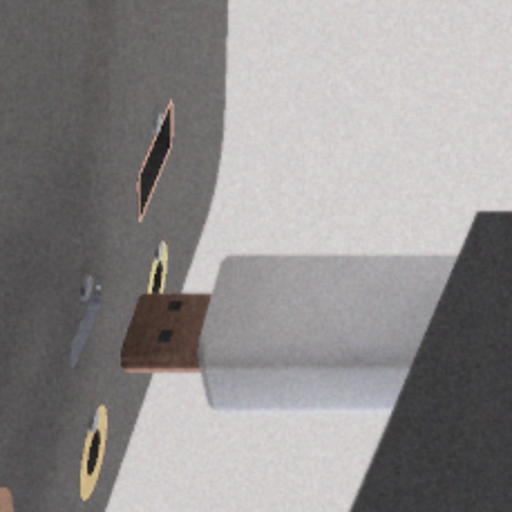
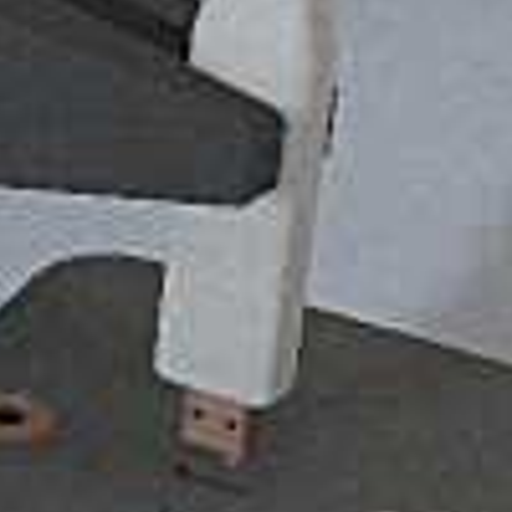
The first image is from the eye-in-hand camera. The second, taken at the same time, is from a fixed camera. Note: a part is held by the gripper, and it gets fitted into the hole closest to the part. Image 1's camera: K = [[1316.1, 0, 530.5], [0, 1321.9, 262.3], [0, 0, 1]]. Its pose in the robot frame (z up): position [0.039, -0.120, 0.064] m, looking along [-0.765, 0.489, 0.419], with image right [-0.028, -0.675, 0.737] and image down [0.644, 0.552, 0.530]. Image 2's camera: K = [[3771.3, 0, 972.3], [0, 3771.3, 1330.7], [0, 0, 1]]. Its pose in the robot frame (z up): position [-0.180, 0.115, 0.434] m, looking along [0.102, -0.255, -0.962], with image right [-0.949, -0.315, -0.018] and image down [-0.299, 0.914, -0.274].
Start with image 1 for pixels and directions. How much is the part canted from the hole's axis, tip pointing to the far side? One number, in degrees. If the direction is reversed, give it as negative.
+6.0
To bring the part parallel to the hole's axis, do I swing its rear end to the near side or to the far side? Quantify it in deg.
Far side, 6.0°
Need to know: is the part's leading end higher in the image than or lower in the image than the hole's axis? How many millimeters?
0 mm
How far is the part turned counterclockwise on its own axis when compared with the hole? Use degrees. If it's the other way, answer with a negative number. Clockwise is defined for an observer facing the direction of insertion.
0.0
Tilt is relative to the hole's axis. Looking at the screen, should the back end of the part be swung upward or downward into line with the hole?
downward
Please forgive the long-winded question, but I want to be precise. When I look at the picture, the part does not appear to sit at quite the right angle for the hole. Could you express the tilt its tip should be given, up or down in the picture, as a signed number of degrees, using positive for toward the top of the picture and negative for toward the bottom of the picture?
+8.2°
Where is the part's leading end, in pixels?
[132, 332]
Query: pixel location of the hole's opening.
[86, 325]
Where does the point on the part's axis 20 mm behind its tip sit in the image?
[374, 332]
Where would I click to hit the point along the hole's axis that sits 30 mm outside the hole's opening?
[447, 377]
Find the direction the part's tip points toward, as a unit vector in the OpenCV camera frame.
[-1.00, 0.00, 0.00]
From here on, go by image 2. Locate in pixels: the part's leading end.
[215, 446]
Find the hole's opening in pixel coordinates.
[214, 478]
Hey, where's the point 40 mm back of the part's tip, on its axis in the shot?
[263, 59]
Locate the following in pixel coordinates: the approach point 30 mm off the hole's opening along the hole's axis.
[220, 210]
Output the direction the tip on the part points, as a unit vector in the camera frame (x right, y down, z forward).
[-0.23, 0.81, 0.54]
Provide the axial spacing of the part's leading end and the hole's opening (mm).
4 mm
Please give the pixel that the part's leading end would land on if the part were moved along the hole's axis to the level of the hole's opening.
[214, 478]
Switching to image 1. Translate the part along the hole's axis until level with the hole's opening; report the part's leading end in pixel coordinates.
[86, 325]
